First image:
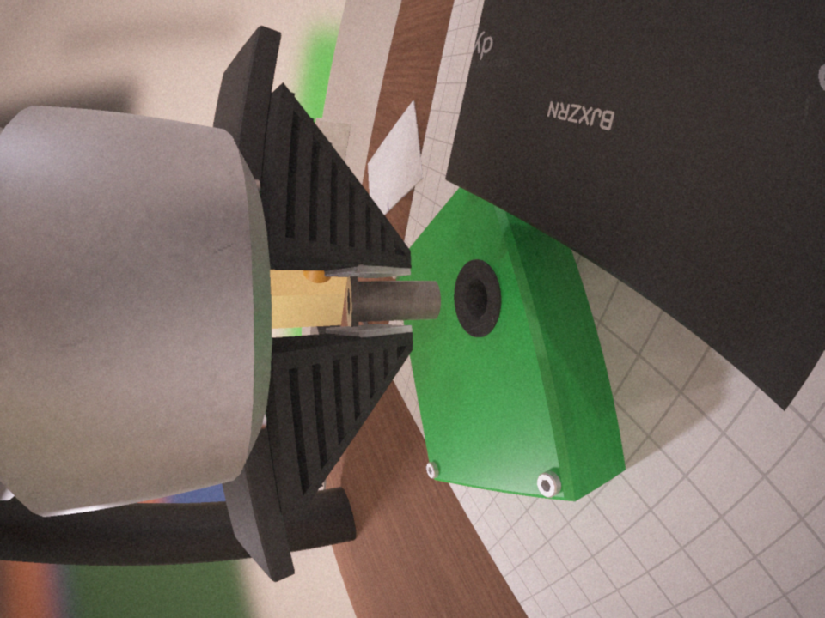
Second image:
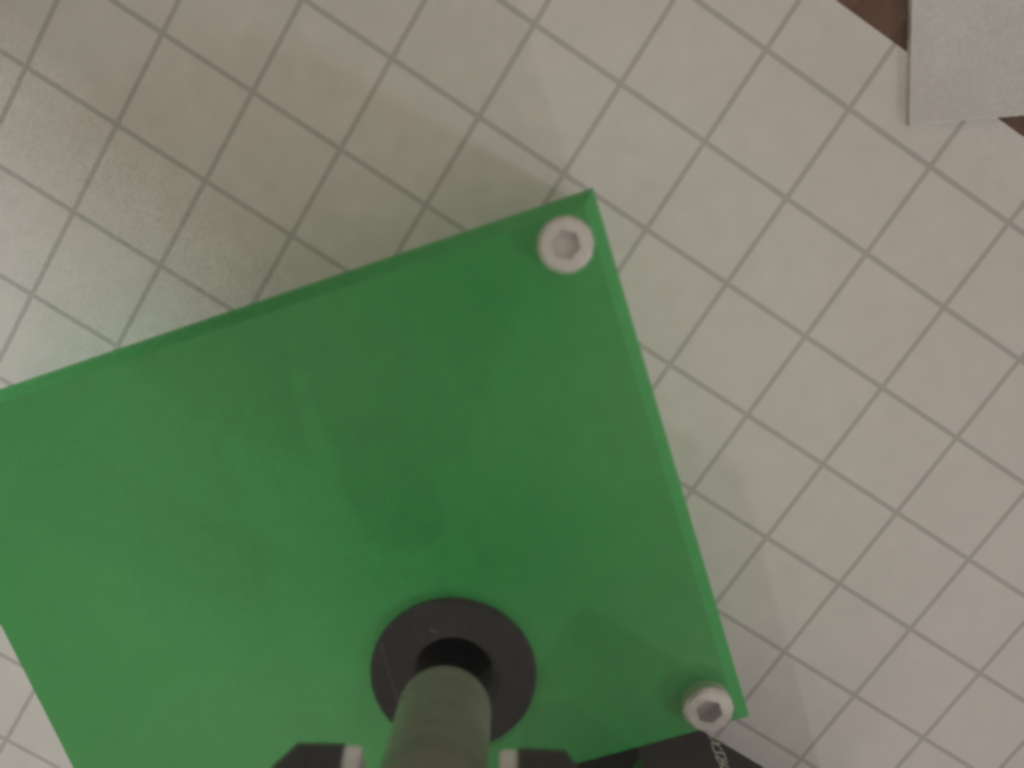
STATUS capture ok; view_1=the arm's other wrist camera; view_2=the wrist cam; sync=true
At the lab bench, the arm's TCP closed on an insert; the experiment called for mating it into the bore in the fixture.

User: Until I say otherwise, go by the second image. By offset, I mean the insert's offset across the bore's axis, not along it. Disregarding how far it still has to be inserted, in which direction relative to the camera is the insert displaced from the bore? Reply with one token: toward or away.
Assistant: toward
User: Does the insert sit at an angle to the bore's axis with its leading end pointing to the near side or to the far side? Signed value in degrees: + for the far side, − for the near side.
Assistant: 9
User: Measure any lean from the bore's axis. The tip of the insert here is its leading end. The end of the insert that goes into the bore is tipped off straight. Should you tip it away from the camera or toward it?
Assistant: toward
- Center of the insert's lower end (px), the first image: [434, 299]
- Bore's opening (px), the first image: [473, 298]
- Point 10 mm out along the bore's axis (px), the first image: [444, 299]
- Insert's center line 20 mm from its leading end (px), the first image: [364, 301]
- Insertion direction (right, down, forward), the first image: [0.91, -0.04, 0.42]
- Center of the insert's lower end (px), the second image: [444, 711]
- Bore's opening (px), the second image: [452, 678]
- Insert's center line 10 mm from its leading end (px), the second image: [436, 760]
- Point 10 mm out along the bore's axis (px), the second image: [445, 727]
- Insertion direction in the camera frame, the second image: [0.02, -0.19, 0.98]
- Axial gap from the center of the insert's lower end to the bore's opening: 11 mm
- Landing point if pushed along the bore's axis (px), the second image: [453, 655]
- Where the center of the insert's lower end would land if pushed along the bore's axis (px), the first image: [467, 298]
